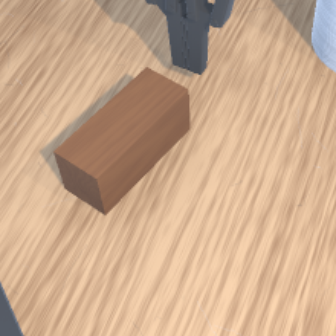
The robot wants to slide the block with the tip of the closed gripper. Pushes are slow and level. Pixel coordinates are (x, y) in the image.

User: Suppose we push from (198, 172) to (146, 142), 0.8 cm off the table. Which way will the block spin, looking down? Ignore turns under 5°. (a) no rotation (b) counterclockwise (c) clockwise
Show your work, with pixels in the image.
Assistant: In the image, it goes mostly left.
The center of mass is at (126, 139). Projected to the push's height, it's at (128, 149).
The push's line passes above the center of mass.
Pushing left, above the center of mass, turns it counterclockwise.
Answer: b
